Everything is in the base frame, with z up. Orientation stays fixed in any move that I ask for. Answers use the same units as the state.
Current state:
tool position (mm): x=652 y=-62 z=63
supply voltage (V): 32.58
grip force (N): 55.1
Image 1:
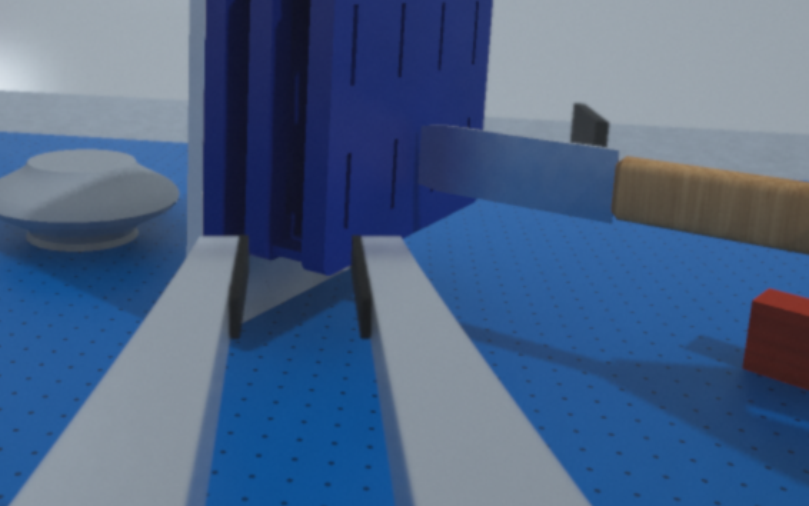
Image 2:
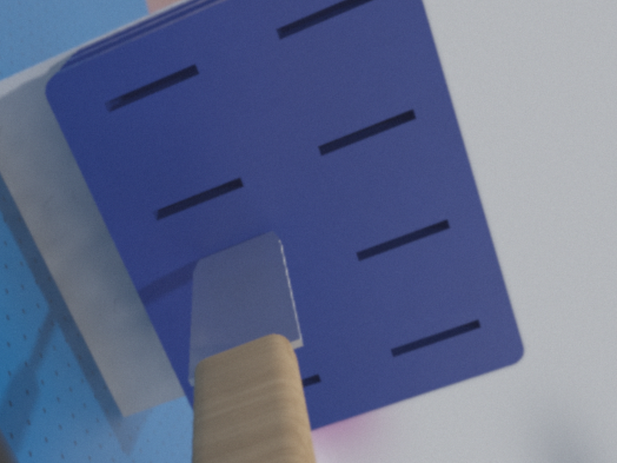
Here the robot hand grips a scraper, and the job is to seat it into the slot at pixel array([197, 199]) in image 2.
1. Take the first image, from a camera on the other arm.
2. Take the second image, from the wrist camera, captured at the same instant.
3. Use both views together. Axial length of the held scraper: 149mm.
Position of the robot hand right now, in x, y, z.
x=652 y=-62 z=63
